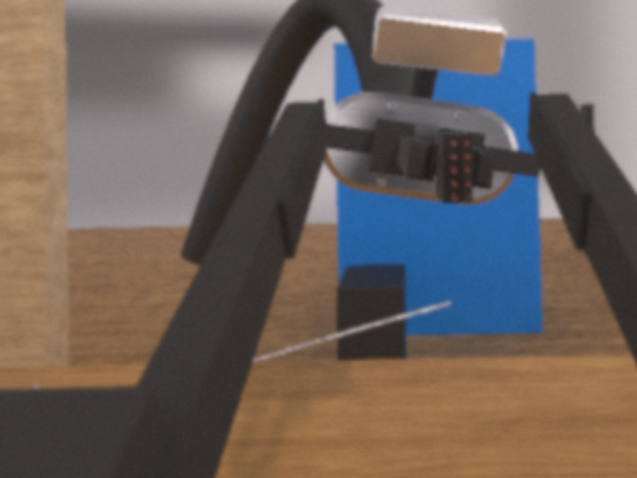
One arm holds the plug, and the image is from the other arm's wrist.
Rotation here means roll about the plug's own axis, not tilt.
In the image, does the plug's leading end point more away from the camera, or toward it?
toward
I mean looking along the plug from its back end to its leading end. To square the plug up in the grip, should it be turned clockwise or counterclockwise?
counterclockwise
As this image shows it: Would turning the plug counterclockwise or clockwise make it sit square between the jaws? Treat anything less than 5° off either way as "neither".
clockwise
